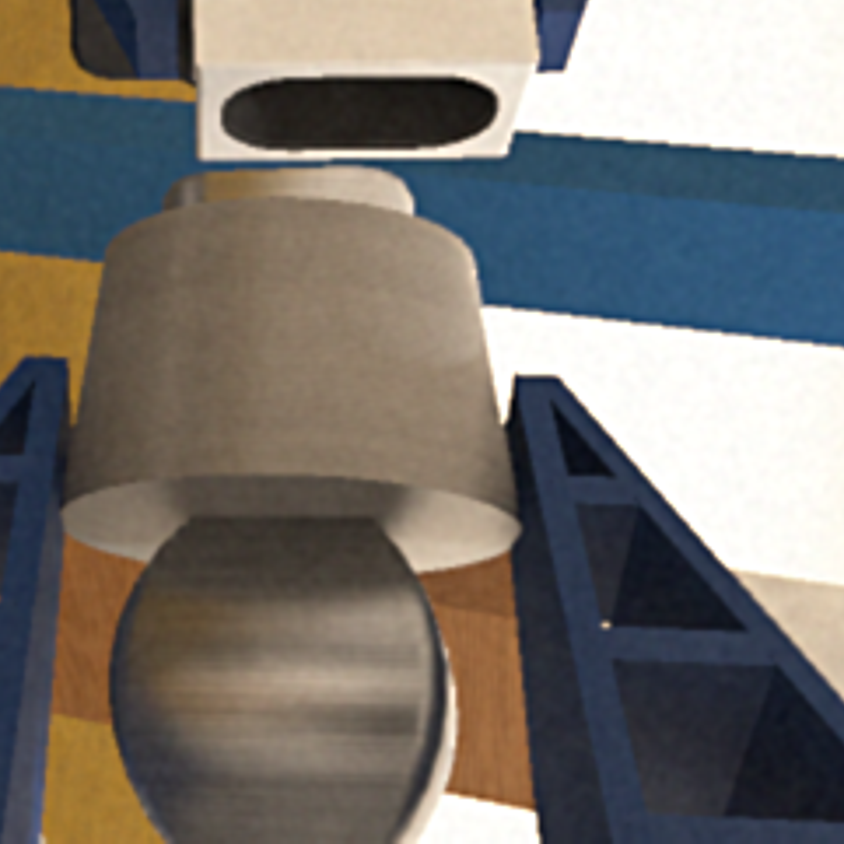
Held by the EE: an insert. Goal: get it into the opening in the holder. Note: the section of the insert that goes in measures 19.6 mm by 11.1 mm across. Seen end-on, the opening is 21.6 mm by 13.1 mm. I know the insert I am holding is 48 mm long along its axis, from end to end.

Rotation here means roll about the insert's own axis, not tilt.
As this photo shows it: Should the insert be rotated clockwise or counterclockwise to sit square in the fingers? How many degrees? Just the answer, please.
10° clockwise

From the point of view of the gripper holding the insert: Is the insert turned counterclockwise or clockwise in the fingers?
Counterclockwise

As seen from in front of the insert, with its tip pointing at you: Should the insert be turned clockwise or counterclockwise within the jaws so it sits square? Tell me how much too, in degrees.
10° counterclockwise
